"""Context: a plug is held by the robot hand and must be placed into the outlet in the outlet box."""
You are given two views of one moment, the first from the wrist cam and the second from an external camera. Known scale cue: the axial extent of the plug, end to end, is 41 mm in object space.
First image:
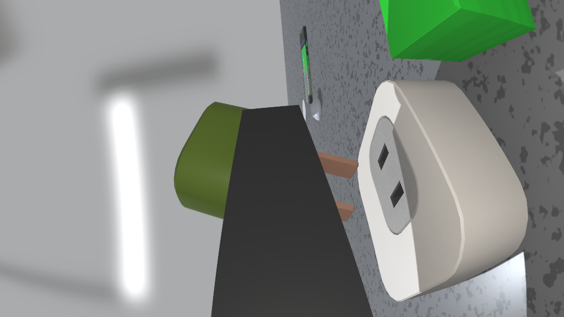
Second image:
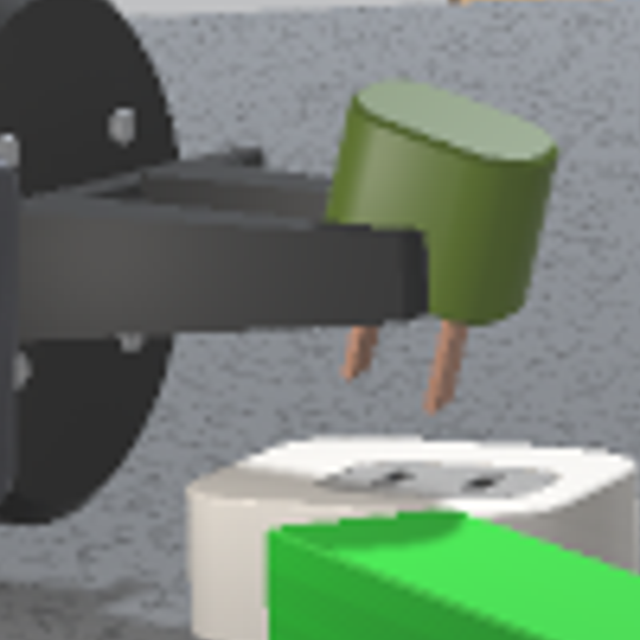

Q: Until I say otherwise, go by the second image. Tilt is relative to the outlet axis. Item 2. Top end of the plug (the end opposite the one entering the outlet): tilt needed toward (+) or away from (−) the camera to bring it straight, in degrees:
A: -14.6°
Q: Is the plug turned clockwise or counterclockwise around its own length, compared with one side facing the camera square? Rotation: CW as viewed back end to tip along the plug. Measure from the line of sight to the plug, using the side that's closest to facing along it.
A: clockwise
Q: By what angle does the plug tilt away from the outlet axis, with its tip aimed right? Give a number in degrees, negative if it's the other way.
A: -13.4
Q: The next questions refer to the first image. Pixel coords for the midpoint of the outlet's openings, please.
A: (389, 175)
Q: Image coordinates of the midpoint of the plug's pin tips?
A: (353, 191)
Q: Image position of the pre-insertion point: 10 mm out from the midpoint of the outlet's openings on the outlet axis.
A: (355, 179)
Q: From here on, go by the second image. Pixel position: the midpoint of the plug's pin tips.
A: (396, 391)
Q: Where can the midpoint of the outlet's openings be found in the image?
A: (438, 480)
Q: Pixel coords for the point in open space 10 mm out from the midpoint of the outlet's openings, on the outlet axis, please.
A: (435, 407)
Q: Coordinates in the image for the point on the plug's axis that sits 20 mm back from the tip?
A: (425, 258)
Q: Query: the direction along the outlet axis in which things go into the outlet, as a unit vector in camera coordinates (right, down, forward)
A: [0.04, 1.00, -0.02]
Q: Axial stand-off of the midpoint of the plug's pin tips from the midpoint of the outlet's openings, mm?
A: 12 mm
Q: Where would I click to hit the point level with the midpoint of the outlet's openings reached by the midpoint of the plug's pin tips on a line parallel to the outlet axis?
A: (399, 480)
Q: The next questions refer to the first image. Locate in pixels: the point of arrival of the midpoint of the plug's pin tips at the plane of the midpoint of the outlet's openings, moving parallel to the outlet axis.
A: (397, 185)
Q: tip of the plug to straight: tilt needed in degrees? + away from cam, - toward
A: +2.6°
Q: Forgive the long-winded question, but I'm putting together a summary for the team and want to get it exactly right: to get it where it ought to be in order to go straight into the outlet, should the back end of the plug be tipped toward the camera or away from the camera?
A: Toward
